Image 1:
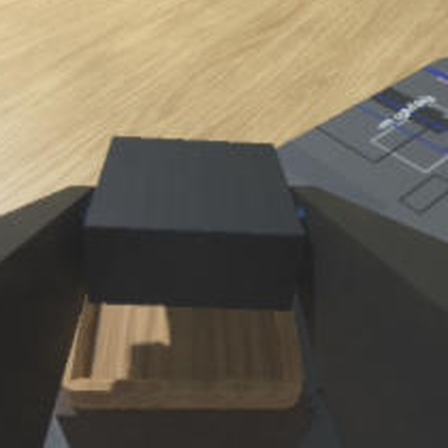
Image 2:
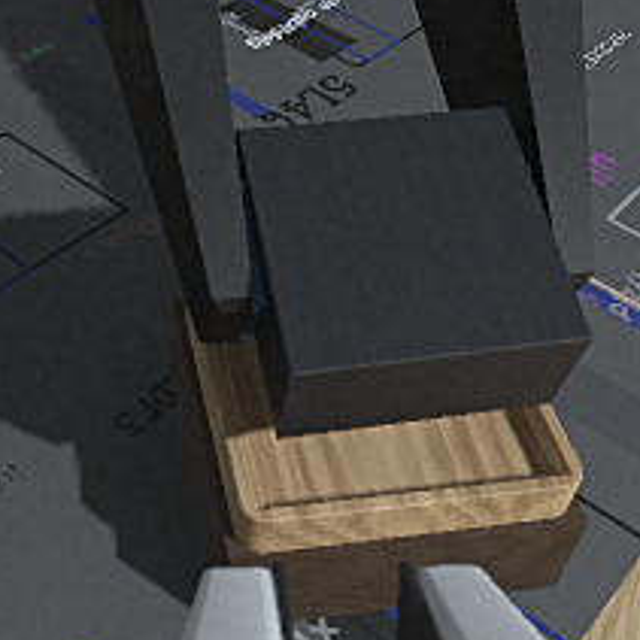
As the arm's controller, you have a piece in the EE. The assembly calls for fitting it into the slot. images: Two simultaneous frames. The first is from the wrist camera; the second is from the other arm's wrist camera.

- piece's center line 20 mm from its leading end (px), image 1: (194,182)

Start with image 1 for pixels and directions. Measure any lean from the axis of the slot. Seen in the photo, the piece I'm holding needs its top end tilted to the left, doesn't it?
Yes

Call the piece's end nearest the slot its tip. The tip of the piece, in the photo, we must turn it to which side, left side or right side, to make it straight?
right
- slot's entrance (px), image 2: (374,370)
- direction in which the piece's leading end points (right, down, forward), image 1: [-0.06, 0.87, 0.50]
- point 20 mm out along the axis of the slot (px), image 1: (182,243)
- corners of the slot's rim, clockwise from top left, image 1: (104,223), (264,223), (286,374), (78,374)
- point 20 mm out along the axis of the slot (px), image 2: (394,290)

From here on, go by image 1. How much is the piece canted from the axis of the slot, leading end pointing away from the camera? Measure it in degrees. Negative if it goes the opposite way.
-13

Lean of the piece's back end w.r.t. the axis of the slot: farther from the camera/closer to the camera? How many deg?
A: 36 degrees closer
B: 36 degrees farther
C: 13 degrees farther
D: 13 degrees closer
C
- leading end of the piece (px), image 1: (189,248)
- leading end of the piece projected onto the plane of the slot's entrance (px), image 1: (190,287)
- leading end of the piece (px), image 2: (382,303)
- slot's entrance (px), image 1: (183,289)
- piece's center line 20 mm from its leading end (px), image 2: (405,233)
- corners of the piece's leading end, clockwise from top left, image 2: (227,210), (472,186), (548,404), (276,440)
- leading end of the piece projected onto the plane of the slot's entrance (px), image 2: (365,372)
